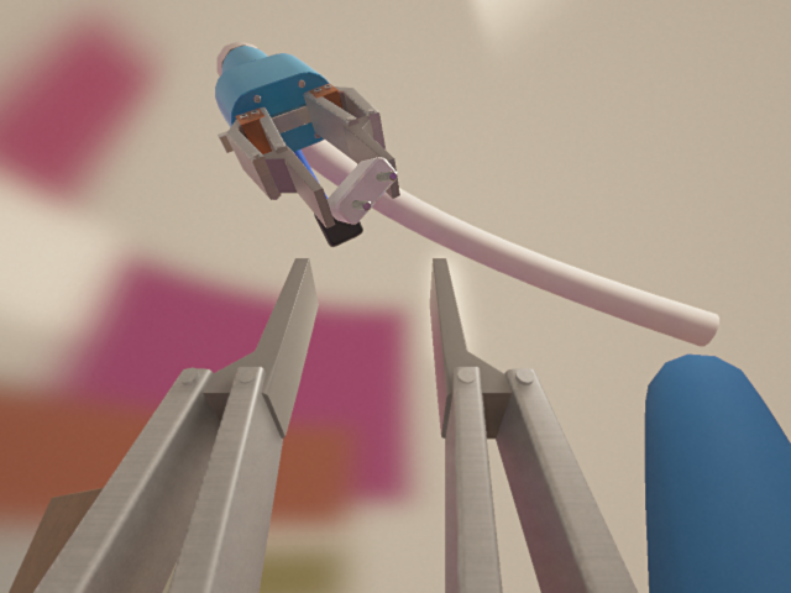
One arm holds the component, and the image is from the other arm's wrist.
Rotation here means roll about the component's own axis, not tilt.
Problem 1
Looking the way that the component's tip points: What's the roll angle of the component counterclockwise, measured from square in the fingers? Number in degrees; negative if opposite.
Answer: -24
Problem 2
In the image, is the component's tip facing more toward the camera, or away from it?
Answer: Toward
